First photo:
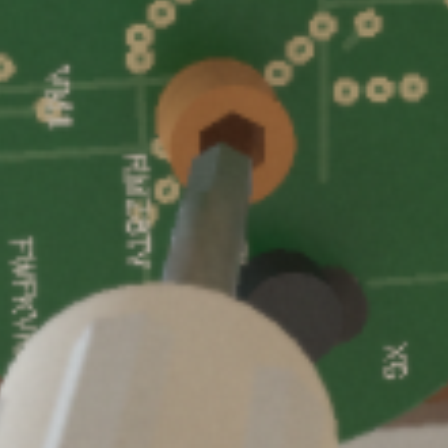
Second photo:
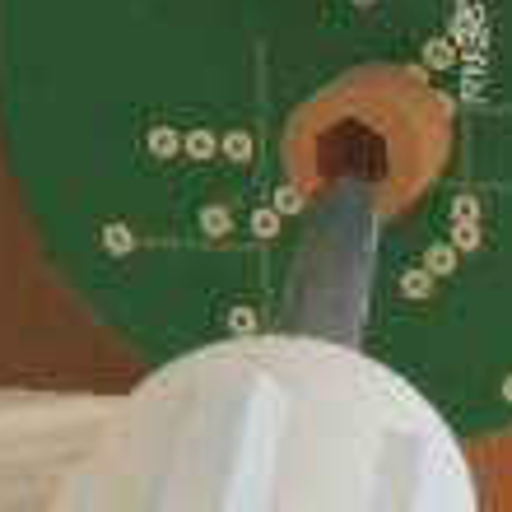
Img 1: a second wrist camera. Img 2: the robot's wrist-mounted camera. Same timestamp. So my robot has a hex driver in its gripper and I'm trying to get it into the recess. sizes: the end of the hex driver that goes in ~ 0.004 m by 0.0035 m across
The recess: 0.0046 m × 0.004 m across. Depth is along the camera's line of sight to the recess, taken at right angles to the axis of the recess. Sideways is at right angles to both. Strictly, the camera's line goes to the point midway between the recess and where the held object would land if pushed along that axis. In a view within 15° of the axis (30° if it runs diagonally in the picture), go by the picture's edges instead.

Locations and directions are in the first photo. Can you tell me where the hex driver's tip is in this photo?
(222, 174)

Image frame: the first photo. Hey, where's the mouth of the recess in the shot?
(232, 146)

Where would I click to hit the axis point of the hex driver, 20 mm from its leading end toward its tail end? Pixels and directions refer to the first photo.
(200, 279)

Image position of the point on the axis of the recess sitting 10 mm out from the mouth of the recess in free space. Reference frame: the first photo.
(259, 199)

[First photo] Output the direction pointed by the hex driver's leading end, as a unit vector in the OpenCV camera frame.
[0.00, -0.36, 0.93]

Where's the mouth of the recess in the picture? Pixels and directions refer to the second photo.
(351, 157)

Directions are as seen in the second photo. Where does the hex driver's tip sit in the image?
(345, 208)

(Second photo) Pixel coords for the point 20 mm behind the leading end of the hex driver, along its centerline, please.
(319, 329)

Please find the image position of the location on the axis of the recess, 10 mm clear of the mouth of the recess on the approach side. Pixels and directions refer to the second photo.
(298, 202)

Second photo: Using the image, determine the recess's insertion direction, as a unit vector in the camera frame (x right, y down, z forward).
[0.22, -0.32, 0.92]

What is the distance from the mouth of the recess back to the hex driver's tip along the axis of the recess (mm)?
8 mm

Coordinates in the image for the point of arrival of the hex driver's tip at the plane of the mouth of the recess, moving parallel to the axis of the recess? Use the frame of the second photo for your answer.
(384, 174)

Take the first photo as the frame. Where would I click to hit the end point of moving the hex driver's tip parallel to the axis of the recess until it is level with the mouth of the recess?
(202, 135)

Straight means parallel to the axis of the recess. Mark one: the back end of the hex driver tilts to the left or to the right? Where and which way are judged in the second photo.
right

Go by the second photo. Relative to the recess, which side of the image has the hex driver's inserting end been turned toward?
Left

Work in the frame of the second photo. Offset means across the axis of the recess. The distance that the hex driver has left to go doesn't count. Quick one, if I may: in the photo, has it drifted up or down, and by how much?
Down, 1 mm

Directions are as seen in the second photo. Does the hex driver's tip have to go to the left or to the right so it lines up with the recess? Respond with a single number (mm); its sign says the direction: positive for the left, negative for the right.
2

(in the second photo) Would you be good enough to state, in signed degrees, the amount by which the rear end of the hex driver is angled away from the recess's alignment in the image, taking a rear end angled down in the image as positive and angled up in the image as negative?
+2.2°

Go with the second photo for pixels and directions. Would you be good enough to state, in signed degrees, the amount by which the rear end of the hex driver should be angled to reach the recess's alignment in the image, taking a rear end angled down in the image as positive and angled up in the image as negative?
-2.2°

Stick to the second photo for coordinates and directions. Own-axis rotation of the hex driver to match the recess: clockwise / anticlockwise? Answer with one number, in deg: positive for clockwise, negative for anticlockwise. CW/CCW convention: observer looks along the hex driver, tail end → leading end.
0.0

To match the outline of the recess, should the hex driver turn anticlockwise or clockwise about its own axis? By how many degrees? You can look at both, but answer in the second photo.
0.0°

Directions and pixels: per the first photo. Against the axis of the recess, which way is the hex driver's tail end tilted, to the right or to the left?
left

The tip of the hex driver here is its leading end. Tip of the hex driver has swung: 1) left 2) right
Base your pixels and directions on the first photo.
2

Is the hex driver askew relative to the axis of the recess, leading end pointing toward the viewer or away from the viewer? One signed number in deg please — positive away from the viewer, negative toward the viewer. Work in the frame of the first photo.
7.3

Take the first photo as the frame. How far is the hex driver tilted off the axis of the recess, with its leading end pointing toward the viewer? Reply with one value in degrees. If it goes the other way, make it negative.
-7.3
